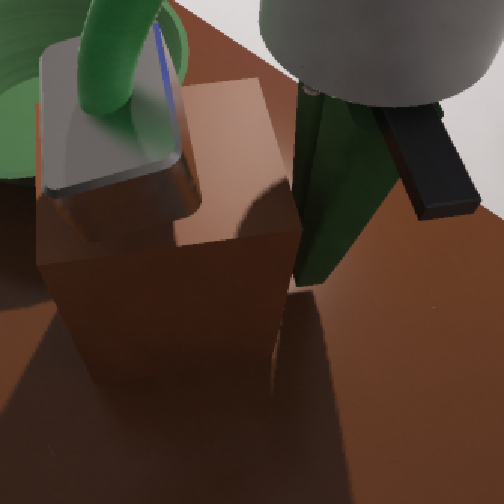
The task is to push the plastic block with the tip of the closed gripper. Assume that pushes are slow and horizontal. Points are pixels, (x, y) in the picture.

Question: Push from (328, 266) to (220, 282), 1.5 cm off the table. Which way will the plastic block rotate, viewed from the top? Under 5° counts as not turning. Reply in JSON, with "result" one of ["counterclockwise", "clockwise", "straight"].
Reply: {"result": "straight"}
